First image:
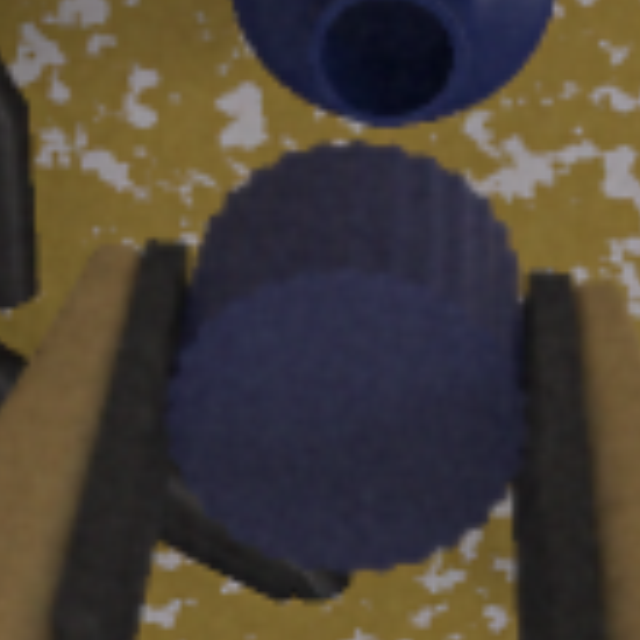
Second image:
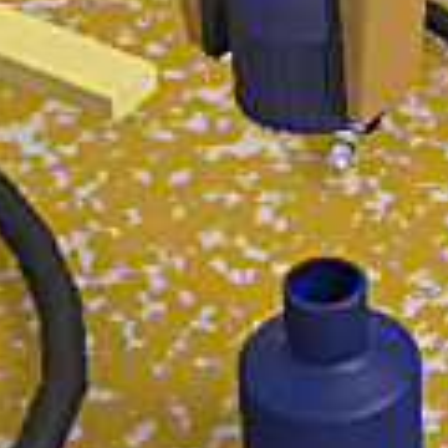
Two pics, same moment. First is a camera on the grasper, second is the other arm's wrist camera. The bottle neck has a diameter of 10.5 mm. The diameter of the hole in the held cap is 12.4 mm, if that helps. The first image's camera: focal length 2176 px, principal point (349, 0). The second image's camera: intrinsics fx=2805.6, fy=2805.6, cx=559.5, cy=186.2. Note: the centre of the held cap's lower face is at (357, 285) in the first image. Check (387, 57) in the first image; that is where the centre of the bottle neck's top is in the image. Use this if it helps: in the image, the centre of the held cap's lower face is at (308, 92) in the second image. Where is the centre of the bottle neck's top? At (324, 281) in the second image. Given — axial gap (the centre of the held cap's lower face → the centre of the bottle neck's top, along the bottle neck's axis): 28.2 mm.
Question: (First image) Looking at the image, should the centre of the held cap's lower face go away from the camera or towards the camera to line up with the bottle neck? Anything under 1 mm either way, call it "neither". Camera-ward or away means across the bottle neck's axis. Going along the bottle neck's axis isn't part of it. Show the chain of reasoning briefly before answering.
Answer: The first image: leading end at (357, 285), bottle neck at (387, 57)
The second image: leading end at (308, 92), bottle neck at (324, 281)
Let g be the gap along the axis, d the offset away from the first image's camera, and s the offset to the right in the first image
s ≈ -0.8 mm
In the first image it looks 12.1 mm out along the axis: 0.42 g + 0.91 d + 0.01 s = 12.1
In the second image it looks 22.1 mm out along the axis: 0.77 g - 0.47 d - 0.42 s = 22.1
Solving: g = 28.4 mm, d = 0.2 mm
So: neither
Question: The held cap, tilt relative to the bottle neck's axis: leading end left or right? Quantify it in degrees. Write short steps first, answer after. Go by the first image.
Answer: Leading end at (357, 285)
10 mm back along its center line: (348, 393)
If it were straight, that would be at (348, 393)
The difference has a component of 0.1 px left
At about 20.64 px/mm, that's 0.1 / 20.64 = 0.0 mm
Its tail end leans asin(0.0 / 10) = 0° that way
So: 0°
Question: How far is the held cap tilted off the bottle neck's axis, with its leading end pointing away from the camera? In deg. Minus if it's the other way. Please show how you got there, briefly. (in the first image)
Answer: If it were straight, the held cap would be seen about 31° from end-on
It's seen about 31° from end-on
Its tail end leans 31 - 31 = 0°
So: 0
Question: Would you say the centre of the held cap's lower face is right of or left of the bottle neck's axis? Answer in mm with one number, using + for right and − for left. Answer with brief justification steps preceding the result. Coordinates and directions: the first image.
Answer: Leading end at (357, 285), bottle neck at (387, 57)
Gap along the axis ≈ 28.2 mm
Pushed straight on, it lands at (375, 58)
Its miss has a component of 11.8 px left
Scale that way ≈ 15.5 px/mm
Offset = 11.8 / 15.5 = 0.8 mm
So: -0.8
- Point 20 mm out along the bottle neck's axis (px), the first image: (376, 208)
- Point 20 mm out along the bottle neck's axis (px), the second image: (317, 150)
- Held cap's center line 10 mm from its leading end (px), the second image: (304, 20)
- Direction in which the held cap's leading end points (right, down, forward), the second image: [-0.01, 0.79, 0.61]
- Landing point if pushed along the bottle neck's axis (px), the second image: (318, 280)
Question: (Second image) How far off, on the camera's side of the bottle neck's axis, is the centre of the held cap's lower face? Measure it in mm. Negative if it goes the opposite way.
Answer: -0.4
